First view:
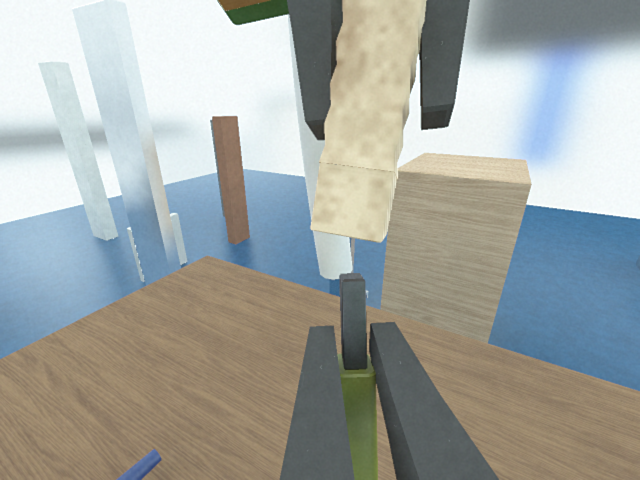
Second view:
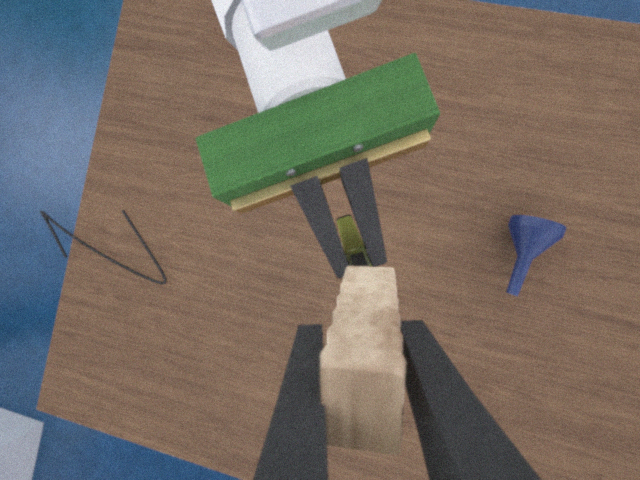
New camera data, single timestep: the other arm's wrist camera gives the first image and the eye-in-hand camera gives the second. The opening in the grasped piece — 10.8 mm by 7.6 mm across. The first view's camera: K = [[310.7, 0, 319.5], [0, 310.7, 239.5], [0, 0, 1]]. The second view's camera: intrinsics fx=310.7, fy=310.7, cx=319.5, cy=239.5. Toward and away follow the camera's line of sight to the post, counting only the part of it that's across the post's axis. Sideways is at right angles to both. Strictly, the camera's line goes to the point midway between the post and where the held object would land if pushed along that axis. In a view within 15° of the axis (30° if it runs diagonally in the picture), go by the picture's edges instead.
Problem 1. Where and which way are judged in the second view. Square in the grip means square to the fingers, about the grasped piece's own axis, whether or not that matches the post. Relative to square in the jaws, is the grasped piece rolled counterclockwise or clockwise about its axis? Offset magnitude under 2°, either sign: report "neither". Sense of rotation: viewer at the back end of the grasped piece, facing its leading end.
neither
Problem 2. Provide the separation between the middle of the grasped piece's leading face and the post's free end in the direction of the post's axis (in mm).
13.0
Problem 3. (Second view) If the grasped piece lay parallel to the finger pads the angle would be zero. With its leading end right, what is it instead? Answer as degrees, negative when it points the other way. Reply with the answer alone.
11
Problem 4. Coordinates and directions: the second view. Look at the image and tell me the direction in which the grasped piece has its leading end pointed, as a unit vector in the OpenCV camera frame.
[0.18, -0.28, 0.94]
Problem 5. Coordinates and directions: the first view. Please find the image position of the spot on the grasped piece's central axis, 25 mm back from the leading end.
[366, 142]
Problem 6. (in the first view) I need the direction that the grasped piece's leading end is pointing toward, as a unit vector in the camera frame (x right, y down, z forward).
[-0.15, 0.98, 0.16]
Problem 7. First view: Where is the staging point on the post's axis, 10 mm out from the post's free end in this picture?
[350, 242]
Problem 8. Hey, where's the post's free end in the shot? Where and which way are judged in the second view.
[366, 284]
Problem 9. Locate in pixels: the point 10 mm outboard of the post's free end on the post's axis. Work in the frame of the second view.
[370, 295]
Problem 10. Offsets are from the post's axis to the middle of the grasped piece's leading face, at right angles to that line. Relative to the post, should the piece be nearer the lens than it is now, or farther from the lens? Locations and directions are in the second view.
Farther
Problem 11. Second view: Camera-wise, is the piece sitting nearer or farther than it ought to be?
nearer
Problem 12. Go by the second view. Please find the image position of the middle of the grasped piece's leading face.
[369, 292]
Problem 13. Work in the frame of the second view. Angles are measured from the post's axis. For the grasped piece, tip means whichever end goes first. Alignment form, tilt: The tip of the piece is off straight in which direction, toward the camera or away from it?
The tip is off straight by 5° away from the camera.
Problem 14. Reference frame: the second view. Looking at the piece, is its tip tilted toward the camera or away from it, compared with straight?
away
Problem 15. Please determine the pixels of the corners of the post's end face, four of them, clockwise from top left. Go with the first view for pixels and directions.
[340, 273], [359, 272], [363, 278], [342, 279]
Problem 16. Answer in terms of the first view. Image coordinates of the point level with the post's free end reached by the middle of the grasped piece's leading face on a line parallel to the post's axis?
[352, 277]
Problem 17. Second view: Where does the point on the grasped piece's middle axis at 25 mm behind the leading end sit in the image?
[367, 326]
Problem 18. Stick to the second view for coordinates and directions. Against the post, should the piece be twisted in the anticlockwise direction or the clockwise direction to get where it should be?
anticlockwise
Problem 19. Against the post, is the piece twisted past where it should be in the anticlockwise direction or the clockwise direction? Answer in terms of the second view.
clockwise
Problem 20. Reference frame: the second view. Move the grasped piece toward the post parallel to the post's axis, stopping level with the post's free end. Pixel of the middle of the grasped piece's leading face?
[364, 278]
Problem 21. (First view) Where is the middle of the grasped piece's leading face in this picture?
[351, 232]
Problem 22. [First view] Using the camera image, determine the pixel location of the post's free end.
[351, 275]
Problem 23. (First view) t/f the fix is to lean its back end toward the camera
false
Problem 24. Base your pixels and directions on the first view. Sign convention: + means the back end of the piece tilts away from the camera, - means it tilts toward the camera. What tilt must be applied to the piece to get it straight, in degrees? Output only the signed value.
+4
